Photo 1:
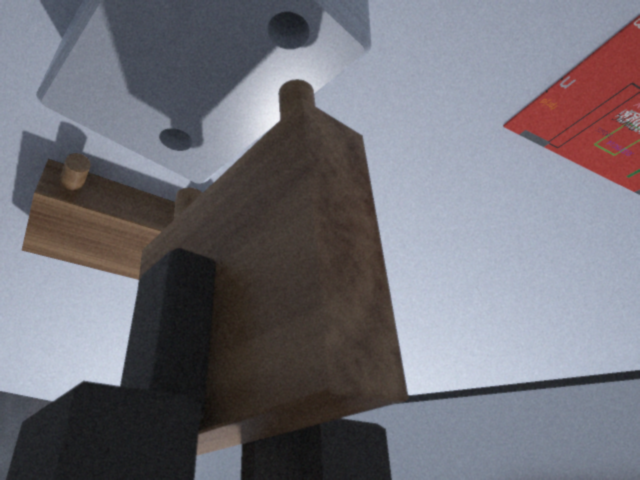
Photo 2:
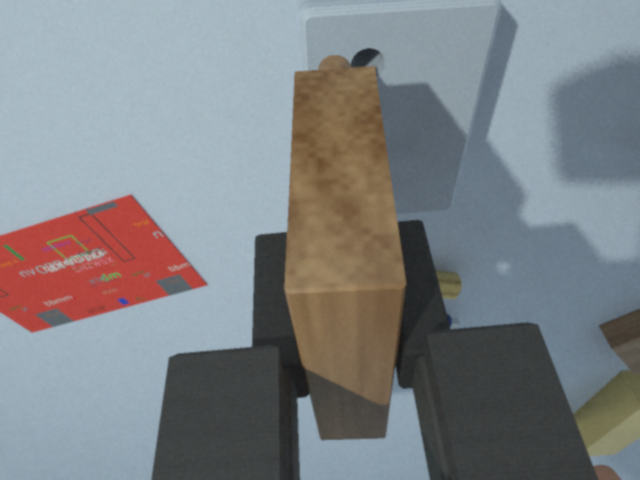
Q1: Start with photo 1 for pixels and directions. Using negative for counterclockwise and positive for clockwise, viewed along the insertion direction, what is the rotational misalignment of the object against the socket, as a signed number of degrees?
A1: -3°

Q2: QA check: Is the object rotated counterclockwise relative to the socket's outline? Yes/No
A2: Yes

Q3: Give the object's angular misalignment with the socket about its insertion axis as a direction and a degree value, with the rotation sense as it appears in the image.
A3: anticlockwise 3 deg

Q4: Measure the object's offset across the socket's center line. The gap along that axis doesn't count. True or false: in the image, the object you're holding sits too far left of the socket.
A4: False

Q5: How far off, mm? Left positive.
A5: -4 mm

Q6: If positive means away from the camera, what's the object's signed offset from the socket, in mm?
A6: +8 mm

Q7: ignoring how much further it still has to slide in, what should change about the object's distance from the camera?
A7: make it closer

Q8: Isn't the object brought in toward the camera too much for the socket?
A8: No

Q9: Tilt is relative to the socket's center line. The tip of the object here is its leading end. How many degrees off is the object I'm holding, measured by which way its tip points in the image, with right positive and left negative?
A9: -6°

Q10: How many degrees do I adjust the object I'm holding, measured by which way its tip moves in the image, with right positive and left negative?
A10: 6°
